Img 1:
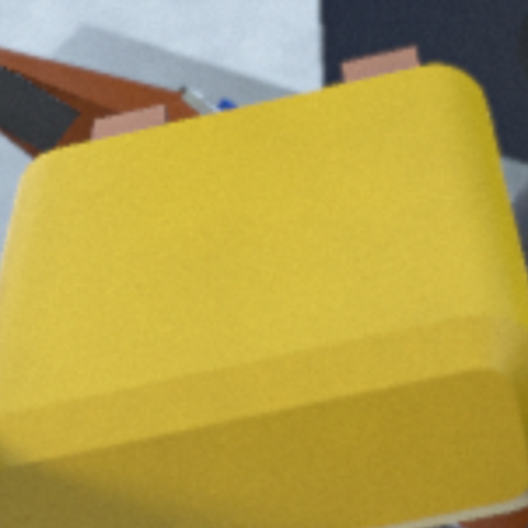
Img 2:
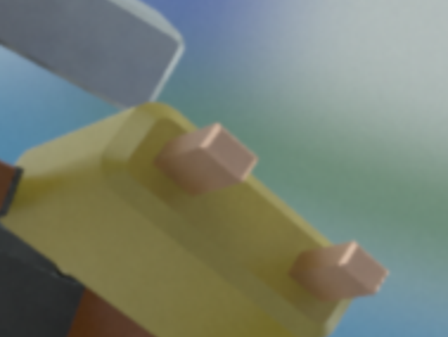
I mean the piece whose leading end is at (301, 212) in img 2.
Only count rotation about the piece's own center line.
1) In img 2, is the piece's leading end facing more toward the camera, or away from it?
Toward
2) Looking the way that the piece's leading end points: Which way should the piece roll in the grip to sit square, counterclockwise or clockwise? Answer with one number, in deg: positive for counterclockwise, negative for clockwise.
-14
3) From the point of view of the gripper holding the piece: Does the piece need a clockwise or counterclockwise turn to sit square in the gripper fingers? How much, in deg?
Clockwise, 14°
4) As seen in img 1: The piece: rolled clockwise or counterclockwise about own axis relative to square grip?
Counterclockwise
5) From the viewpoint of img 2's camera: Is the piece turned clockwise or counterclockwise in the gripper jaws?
Clockwise
